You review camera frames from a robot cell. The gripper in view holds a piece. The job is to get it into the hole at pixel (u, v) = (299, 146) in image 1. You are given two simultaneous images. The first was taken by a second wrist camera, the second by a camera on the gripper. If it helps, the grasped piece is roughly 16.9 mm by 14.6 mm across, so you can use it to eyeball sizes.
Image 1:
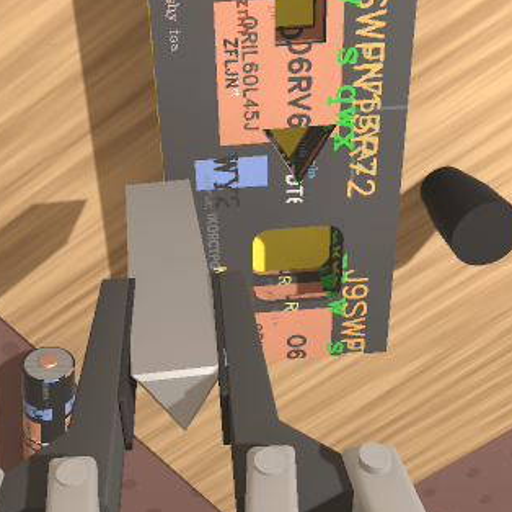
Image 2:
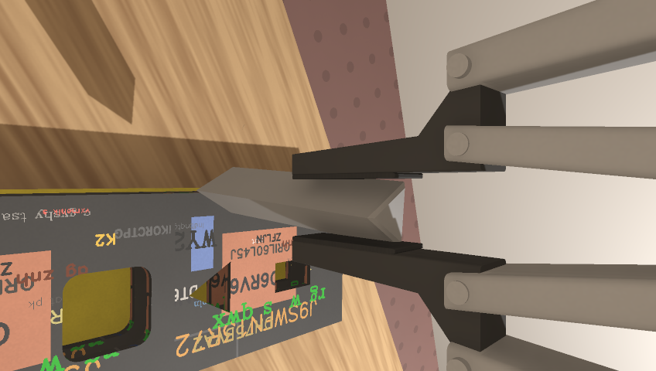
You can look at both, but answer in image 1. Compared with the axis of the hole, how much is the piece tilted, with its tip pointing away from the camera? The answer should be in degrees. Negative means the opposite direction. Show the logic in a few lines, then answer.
If it were straight, the piece would be seen about 29° from end-on
It's seen about 28° from end-on
Its rear end leans 29 - 28 = 1° nearer to the camera, so its tip points further from the camera
Final answer: 1
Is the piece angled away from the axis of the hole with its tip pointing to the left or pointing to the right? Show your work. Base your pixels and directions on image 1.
Tip at (158, 196)
50 mm back along its center line: (171, 308)
If it were straight, that would be at (159, 313)
The difference has a component of 13.6 px to the right
At about 4.8 px/mm, that's 13.6 / 4.8 = 2.8 mm
Its rear end leans asin(2.8 / 50) = 3° that way, so its tip points to the left
Final answer: Left
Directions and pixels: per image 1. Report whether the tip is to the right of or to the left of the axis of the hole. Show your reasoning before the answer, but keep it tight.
Tip at (158, 196), hole at (299, 146)
Gap along the axis ≈ 10.9 mm
Pushed straight in, it lands at (158, 178)
Its miss has a component of 143.8 px to the left
Scale that way ≈ 3.58 px/mm
Offset = 143.8 / 3.58 = 40.2 mm
Final answer: Left
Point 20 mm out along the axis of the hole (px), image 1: (312, 180)
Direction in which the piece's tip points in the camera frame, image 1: [-0.09, -0.45, 0.89]
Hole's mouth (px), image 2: (217, 289)
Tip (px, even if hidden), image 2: (219, 189)
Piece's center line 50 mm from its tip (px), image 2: (319, 204)
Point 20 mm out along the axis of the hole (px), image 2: (248, 300)
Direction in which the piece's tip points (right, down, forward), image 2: [-0.74, -0.08, 0.67]
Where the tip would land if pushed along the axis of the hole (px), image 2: (203, 188)
